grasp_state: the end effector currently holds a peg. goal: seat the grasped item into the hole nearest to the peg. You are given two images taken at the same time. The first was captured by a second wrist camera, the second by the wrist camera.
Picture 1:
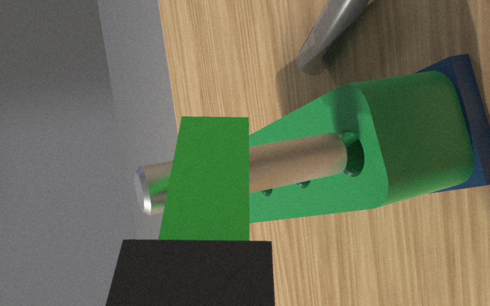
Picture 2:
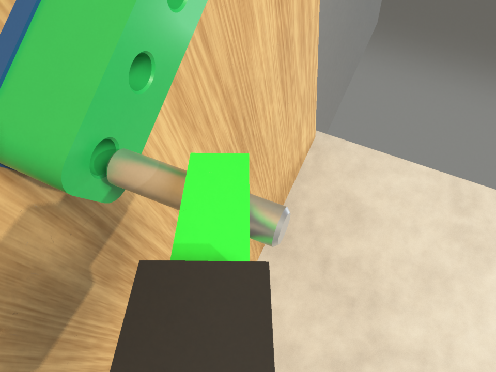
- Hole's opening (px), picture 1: (348, 153)
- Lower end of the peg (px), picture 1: (338, 152)
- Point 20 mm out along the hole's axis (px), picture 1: (296, 165)
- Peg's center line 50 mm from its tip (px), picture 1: (190, 181)
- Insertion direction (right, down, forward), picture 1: [0.90, -0.18, 0.40]
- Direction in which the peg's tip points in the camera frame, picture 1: [0.91, -0.17, 0.38]
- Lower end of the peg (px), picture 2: (115, 165)
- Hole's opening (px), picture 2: (105, 158)
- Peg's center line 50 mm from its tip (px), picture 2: (242, 212)
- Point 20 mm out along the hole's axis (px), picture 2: (151, 177)
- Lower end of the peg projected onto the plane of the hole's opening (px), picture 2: (105, 161)
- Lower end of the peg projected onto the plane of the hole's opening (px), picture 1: (349, 149)

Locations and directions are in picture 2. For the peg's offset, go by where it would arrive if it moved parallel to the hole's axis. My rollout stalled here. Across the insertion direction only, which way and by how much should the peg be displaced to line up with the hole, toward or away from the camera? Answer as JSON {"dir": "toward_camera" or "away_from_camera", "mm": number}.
{"dir": "toward_camera", "mm": 1.1}

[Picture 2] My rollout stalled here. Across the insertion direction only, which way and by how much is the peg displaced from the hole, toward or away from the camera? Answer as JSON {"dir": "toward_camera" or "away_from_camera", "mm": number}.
{"dir": "away_from_camera", "mm": 1.1}

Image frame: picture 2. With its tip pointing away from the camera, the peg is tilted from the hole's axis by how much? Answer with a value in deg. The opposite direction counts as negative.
-1

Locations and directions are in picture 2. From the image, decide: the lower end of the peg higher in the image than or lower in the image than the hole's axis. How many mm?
Lower, 0.9 mm

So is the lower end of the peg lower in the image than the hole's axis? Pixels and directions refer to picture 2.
Yes

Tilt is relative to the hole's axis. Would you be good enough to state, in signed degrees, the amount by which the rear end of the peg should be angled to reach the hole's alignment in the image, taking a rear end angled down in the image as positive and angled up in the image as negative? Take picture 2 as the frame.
+2°

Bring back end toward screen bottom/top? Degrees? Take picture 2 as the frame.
Toward screen bottom, 2°
